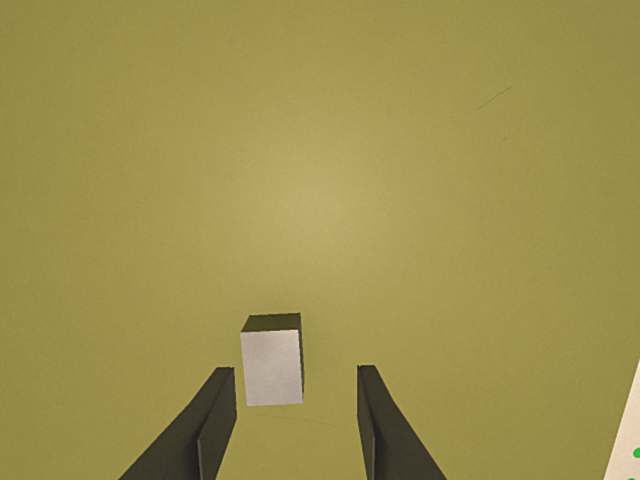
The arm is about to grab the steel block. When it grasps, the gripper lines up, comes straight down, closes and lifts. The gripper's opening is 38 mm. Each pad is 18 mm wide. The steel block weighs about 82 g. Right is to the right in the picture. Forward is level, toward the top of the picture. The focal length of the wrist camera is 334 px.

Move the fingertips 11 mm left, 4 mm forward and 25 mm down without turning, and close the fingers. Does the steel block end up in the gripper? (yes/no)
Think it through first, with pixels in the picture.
Open fingertips: [223, 343] and [321, 342]
Their height above the table: 11 mm
Way in: clear.
The fingers overlap it by 6 mm from their tips.
Width at the pads: 21 mm
Once gripped, the pads press on it head-on.
Weight: about 82 g
Center of mass: [275, 357], 8 mm horizontally from the middle of where it's gripped
The pads can hold that.
Answer: yes
